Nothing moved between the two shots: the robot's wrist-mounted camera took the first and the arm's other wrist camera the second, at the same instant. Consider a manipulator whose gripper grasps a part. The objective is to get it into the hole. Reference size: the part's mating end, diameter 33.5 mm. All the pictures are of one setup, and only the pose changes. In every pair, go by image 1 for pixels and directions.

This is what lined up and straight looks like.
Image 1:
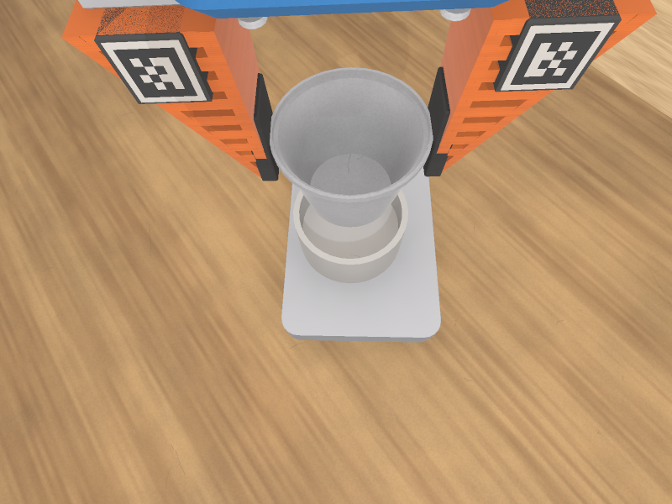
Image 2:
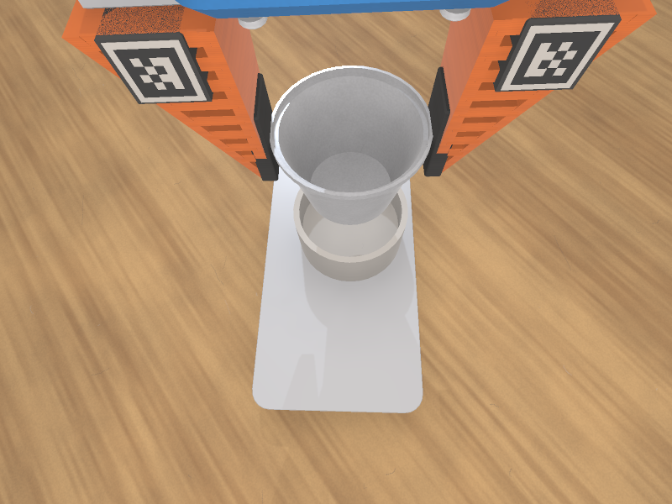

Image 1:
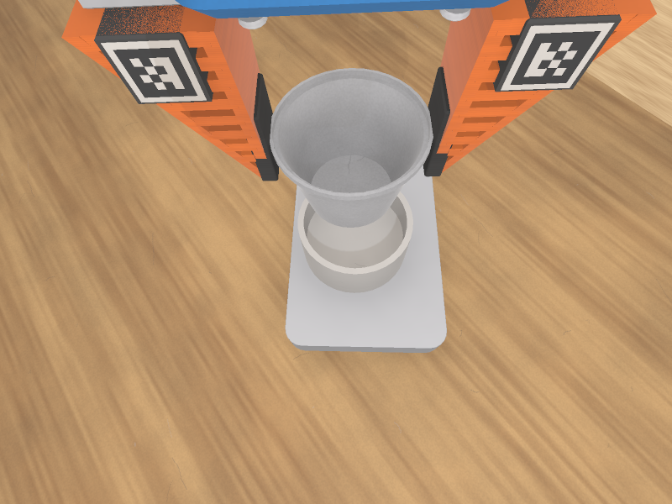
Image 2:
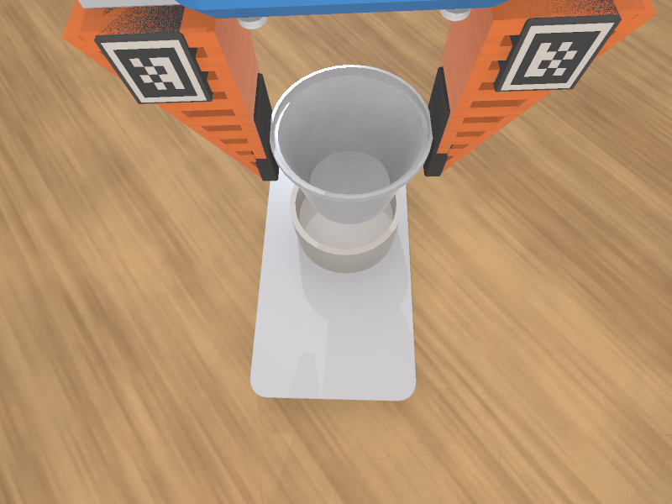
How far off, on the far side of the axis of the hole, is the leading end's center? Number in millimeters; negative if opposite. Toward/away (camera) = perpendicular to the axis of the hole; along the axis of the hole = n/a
3
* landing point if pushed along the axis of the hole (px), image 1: (350, 213)
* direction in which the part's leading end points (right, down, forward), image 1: [0.04, 0.41, 0.91]
